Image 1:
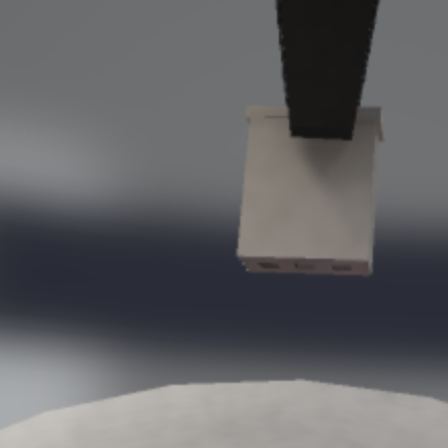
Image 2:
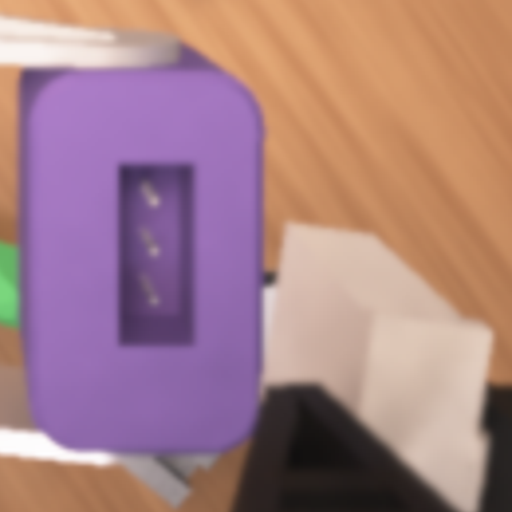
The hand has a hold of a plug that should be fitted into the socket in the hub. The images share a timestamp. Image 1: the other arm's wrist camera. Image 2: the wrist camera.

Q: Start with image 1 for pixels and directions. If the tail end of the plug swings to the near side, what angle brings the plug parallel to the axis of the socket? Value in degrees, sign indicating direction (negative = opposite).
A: 0
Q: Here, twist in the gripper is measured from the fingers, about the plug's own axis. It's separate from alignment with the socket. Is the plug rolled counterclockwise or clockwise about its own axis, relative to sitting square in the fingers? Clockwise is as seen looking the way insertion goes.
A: clockwise
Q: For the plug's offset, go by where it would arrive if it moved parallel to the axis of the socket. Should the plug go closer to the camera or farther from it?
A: Closer
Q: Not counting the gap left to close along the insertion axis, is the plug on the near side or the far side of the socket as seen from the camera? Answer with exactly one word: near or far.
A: far
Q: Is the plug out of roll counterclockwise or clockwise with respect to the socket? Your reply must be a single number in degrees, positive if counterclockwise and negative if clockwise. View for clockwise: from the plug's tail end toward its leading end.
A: -8
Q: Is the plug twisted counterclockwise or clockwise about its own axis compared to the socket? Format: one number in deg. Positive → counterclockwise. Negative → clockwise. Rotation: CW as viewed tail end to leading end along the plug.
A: -8
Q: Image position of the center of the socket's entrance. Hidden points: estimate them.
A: (297, 420)
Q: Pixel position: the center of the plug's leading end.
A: (305, 267)
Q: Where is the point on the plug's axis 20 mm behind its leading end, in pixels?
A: (314, 152)
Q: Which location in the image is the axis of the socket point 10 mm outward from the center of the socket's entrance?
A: (301, 351)
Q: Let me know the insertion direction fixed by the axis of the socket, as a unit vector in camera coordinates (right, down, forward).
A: [-0.04, 0.98, -0.20]
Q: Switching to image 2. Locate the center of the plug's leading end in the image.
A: (312, 333)
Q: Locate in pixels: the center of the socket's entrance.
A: (156, 255)
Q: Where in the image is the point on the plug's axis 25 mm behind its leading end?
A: (405, 460)
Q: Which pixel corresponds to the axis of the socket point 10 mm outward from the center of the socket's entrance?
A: (170, 282)
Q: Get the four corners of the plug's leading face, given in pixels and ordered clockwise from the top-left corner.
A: (285, 221), (372, 234), (339, 445), (252, 432)
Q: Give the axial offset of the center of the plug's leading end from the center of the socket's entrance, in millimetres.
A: 26 mm
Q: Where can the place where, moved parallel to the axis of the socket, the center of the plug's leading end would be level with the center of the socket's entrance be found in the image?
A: (249, 253)
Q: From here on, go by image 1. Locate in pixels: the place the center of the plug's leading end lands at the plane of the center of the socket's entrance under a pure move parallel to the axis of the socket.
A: (297, 426)
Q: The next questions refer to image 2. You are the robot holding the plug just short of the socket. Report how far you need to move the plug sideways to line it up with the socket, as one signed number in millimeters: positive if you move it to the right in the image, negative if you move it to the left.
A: -11 mm
